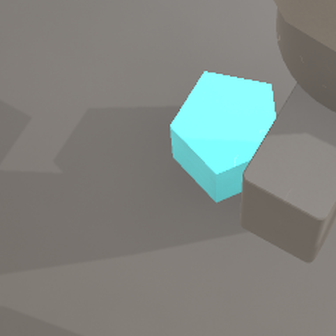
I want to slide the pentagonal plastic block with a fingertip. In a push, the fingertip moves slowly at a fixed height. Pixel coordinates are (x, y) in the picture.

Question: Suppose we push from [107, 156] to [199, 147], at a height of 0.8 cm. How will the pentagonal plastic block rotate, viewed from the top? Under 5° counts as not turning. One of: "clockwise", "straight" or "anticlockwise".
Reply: straight
